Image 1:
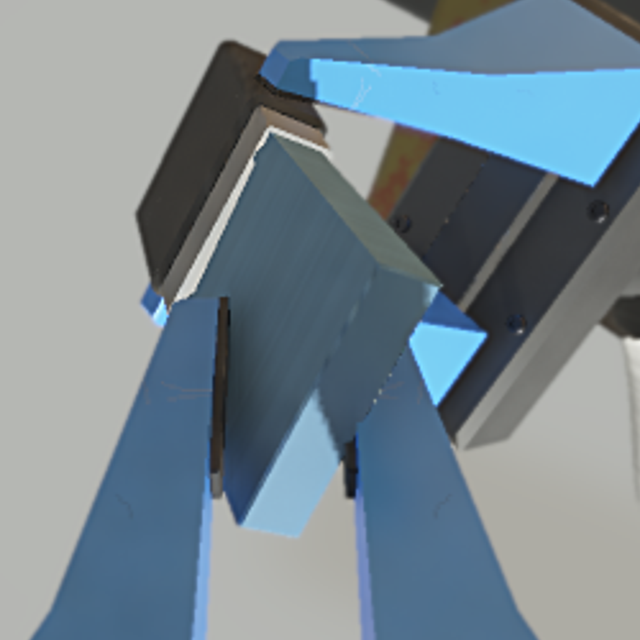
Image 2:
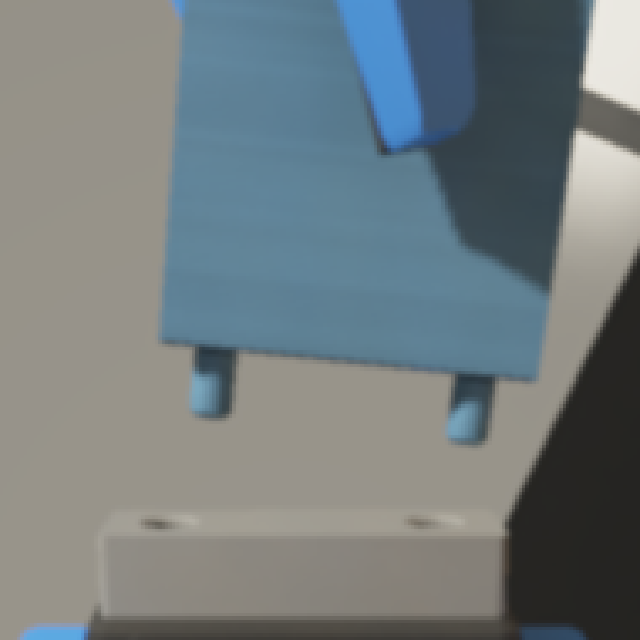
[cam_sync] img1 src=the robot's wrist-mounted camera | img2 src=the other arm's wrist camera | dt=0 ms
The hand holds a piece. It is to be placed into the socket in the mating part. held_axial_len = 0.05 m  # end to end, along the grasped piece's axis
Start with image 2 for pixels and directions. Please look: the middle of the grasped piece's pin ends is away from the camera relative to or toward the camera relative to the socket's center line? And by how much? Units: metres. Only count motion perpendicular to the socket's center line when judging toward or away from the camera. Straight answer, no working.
Away, 0.0068 m

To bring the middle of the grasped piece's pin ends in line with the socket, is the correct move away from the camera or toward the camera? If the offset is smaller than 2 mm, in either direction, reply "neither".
Toward

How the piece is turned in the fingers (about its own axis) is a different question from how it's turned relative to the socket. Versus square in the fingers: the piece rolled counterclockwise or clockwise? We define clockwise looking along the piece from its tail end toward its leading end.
Clockwise

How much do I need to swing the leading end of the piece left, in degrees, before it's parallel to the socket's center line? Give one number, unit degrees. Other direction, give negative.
-6
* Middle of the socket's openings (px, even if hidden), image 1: (247, 237)
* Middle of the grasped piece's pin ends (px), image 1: (231, 230)
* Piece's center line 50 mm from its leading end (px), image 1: (336, 410)
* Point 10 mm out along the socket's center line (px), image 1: (260, 268)
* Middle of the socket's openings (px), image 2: (302, 521)
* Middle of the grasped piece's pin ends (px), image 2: (338, 429)
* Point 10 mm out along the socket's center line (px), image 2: (302, 418)
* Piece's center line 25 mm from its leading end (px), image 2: (368, 168)
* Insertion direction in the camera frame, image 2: [0.00, 0.96, 0.28]
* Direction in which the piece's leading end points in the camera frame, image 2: [-0.10, 0.95, 0.29]
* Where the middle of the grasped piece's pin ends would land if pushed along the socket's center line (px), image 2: (338, 508)
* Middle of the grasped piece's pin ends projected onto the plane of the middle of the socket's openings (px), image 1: (221, 206)

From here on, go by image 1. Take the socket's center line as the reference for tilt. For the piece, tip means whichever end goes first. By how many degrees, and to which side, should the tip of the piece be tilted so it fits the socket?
5° to the right

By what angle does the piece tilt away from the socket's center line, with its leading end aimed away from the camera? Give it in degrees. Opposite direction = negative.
4

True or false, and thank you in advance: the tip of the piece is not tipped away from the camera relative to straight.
False
